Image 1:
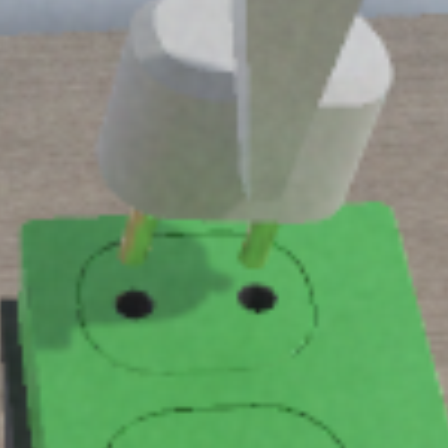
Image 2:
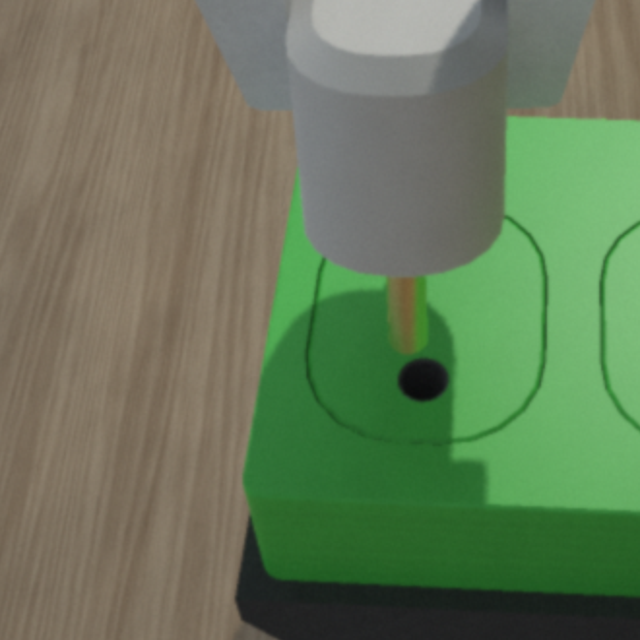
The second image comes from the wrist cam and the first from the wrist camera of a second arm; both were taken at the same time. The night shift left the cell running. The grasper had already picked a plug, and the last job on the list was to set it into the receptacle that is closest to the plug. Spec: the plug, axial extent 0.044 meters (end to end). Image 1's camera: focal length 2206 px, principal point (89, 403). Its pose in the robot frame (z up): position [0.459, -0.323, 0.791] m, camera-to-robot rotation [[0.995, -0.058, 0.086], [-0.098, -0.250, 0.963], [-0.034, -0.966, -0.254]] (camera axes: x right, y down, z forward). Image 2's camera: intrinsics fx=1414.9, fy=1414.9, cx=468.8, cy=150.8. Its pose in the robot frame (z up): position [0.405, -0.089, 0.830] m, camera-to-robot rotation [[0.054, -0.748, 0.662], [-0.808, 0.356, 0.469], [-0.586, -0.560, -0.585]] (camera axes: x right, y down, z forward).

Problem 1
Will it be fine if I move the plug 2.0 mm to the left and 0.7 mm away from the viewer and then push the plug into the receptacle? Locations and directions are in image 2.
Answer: No. That move goes the wrong way. Swing the plug's rear end 10° toward the viewer, pivoting on its leading end. Roll it 3° clockwise, as seen from its rear end. Shift the plug 2.0 mm to the right and 0.7 mm away from the viewer. Then guide it straight in.
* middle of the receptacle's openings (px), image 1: (195, 301)
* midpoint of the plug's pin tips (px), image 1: (191, 260)
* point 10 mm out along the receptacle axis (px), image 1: (200, 255)
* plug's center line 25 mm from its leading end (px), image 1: (232, 139)
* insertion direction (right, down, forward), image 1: [-0.03, 0.64, 0.77]
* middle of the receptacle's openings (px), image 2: (429, 314)
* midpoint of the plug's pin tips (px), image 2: (410, 285)
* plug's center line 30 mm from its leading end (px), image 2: (403, 81)
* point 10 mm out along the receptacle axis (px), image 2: (426, 265)
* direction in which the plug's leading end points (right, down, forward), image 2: [0.00, 0.78, 0.62]
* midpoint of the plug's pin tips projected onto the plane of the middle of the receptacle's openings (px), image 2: (413, 319)
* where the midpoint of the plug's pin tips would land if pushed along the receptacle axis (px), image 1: (188, 292)
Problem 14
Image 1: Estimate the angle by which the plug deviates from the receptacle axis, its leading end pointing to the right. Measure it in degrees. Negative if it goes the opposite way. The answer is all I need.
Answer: -10
